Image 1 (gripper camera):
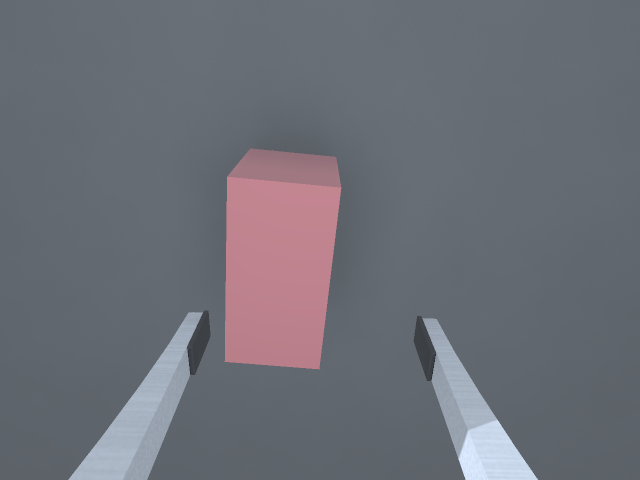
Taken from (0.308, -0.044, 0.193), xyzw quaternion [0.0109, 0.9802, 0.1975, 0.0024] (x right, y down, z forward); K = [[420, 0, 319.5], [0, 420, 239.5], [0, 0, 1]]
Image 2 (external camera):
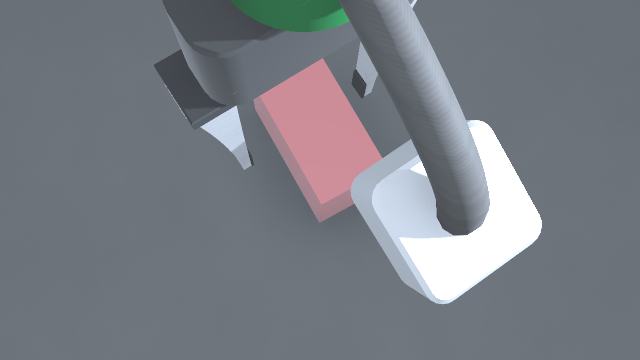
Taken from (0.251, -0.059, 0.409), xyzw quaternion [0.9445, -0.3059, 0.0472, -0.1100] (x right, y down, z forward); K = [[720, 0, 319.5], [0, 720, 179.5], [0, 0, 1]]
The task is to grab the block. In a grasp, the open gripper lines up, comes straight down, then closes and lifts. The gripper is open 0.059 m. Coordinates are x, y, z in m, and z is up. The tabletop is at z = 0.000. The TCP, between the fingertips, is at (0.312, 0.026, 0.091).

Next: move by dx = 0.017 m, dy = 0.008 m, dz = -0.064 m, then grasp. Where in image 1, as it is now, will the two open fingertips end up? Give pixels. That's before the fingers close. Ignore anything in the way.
(209, 256) and (344, 260)

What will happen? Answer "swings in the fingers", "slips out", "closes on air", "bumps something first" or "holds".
holds
